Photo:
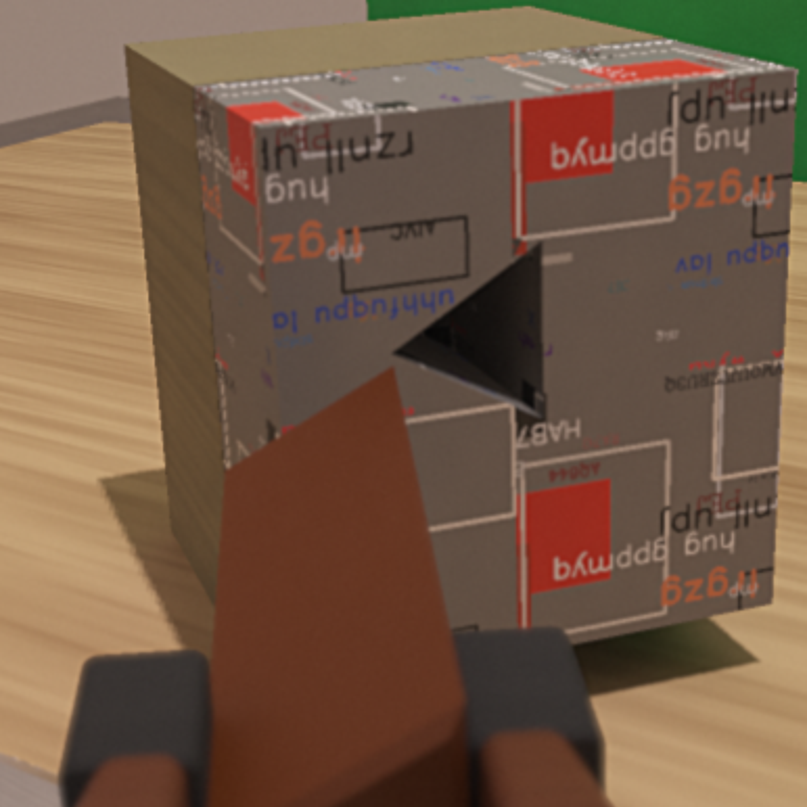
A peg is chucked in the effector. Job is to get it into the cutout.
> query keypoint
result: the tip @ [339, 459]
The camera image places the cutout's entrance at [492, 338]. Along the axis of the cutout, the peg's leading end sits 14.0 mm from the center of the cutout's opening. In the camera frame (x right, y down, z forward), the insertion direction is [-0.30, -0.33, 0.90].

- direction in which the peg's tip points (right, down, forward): [-0.04, -0.37, 0.93]
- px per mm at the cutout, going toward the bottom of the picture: 8.1
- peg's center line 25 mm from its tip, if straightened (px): [417, 546]
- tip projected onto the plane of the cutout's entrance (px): [303, 419]

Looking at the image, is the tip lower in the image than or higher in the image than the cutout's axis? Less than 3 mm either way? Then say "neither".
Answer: lower

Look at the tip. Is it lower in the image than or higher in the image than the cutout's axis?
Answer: lower

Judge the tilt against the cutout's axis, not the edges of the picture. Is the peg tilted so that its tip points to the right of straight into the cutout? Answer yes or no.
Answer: yes

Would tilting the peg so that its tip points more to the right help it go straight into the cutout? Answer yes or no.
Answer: no

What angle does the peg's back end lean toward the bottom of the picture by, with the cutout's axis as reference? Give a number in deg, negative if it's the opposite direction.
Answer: 1
